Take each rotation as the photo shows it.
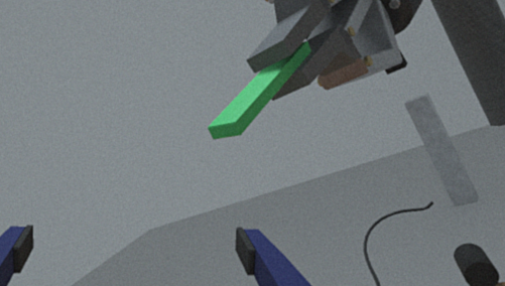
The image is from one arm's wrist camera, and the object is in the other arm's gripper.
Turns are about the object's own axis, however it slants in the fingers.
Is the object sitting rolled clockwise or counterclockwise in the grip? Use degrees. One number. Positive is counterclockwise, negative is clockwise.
-11
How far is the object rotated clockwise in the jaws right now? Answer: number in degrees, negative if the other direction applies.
11
